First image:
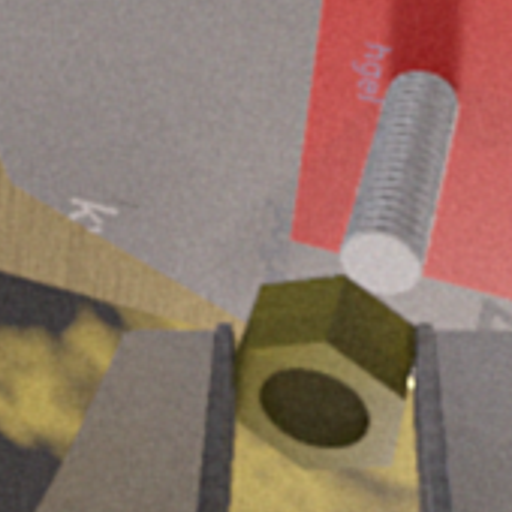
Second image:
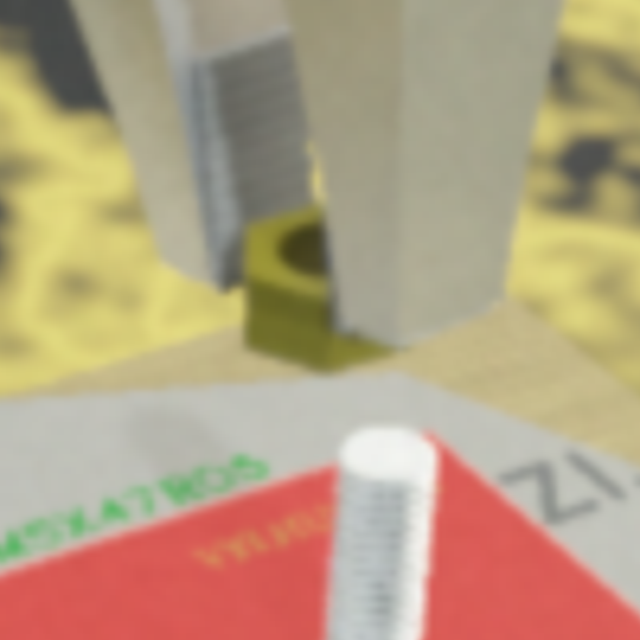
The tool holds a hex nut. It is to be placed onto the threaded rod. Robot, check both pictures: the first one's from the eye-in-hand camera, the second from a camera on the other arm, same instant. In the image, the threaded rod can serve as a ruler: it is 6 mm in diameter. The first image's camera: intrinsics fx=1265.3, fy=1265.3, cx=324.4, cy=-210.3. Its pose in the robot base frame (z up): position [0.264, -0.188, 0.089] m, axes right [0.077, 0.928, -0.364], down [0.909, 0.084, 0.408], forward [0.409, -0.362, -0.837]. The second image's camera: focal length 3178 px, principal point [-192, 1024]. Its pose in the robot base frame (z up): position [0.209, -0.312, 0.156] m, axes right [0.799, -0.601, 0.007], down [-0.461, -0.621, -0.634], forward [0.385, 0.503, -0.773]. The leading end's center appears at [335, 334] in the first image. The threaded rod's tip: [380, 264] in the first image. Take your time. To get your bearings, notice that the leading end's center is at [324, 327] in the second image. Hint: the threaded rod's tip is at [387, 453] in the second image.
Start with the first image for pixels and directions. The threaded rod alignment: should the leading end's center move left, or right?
Right
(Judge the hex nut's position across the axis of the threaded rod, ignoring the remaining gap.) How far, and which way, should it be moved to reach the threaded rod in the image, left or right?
2 mm right
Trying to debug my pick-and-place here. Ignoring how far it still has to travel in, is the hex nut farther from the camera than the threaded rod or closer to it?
Closer
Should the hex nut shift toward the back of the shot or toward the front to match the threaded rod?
Toward the back
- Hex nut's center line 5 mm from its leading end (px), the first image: [314, 407]
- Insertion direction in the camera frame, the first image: [0.23, -0.44, 0.87]
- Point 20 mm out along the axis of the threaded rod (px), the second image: [413, 157]
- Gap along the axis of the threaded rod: 11 mm
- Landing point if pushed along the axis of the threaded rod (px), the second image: [313, 490]
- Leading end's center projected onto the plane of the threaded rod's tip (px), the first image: [374, 196]
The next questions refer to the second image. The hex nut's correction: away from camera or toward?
Away from the camera.
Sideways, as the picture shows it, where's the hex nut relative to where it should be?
Too far left
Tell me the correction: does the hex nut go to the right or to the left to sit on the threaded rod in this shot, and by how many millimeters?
To the right, 4 millimeters
